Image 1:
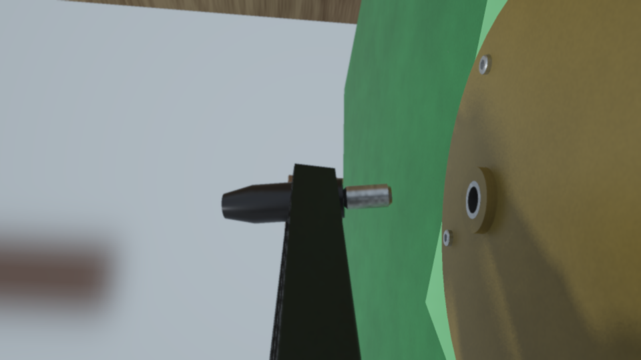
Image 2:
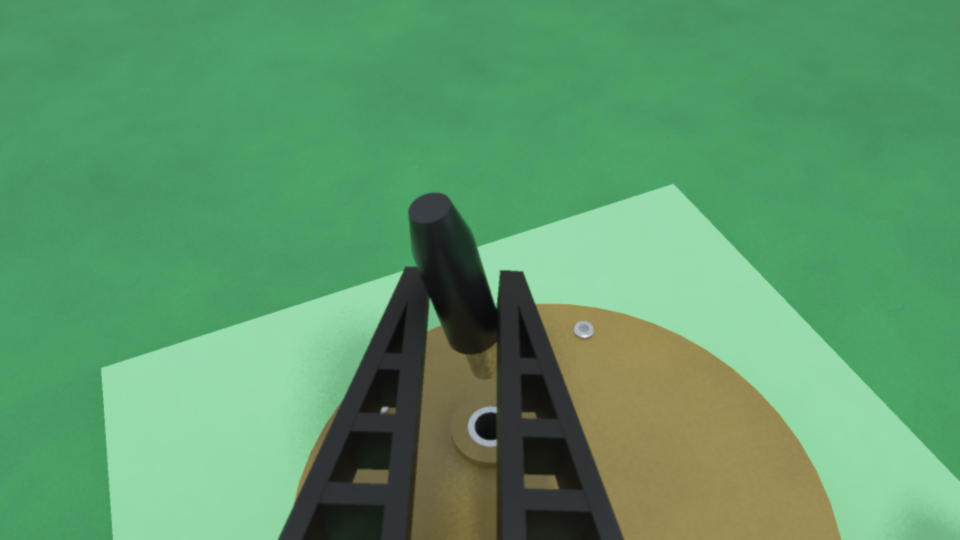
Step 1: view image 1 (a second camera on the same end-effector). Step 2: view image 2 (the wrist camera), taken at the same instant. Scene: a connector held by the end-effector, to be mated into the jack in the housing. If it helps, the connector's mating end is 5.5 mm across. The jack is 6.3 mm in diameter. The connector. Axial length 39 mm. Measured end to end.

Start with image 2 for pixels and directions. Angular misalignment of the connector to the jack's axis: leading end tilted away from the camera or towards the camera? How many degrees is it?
0 degrees
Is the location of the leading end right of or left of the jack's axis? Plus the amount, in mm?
0.2 mm left
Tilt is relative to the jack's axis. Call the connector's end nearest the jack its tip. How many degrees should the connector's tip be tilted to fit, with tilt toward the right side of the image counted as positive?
-10°
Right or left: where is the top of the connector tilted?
left
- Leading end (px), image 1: (391, 195)
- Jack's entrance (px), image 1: (473, 199)
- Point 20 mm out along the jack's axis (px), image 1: (387, 194)
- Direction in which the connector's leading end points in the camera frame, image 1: [0.99, -0.07, -0.07]
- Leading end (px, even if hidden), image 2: (487, 369)
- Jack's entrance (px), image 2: (490, 426)
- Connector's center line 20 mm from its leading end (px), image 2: (461, 296)
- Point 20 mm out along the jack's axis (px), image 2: (488, 366)
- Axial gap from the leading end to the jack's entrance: 19.1 mm
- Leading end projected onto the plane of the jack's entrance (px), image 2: (489, 425)
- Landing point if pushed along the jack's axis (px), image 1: (472, 200)
